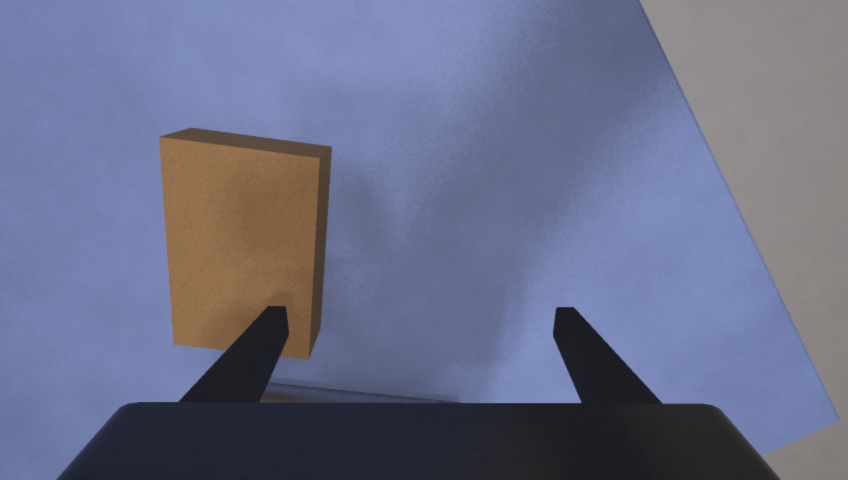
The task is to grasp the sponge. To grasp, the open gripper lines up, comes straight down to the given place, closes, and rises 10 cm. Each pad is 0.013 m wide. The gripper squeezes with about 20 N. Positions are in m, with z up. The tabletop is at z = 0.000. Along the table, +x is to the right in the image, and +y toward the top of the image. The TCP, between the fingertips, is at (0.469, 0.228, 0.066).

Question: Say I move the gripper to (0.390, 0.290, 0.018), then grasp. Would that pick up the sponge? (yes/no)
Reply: no

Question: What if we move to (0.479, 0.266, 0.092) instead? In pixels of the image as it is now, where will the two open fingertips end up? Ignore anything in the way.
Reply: (281, 252) and (623, 254)

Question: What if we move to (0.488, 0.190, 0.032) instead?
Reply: (354, 352) and (565, 353)

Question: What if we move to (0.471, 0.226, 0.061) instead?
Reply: (296, 319) and (555, 320)
